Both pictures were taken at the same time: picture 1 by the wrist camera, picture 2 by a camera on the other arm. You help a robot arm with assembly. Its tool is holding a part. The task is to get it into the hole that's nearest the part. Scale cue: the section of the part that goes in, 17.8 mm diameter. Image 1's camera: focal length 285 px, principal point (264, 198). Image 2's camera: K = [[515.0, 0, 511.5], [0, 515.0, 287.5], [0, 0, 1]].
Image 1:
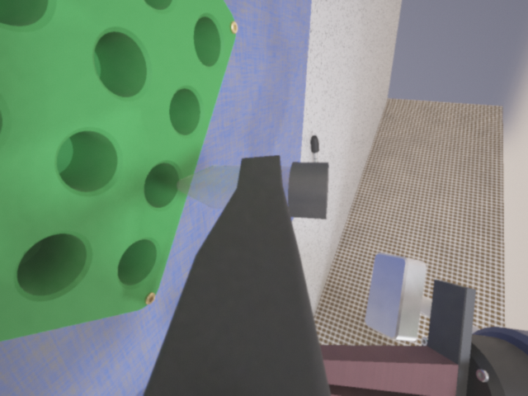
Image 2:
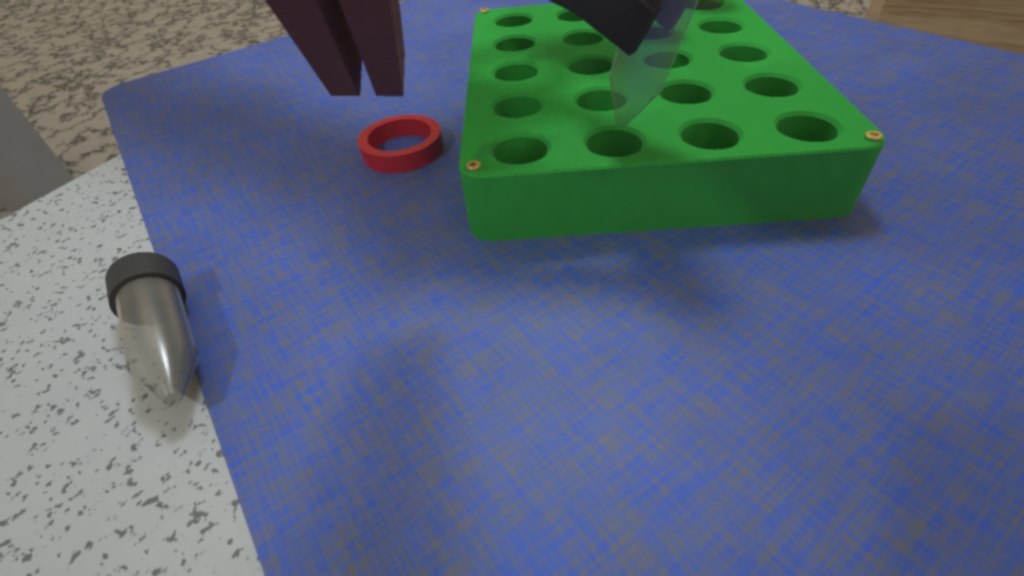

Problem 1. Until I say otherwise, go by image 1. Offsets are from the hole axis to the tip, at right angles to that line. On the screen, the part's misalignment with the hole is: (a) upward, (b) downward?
(a) upward
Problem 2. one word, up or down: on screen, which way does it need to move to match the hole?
down
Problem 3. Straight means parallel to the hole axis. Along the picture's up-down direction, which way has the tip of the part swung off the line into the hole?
Downward
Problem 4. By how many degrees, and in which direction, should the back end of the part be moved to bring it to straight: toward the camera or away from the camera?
9°, toward the camera
